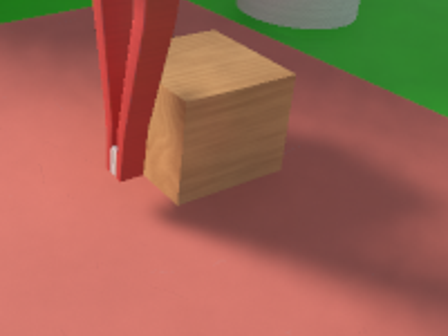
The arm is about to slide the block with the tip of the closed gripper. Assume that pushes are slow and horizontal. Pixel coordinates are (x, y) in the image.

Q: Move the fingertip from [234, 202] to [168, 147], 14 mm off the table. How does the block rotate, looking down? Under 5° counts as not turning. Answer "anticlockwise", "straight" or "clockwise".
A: clockwise
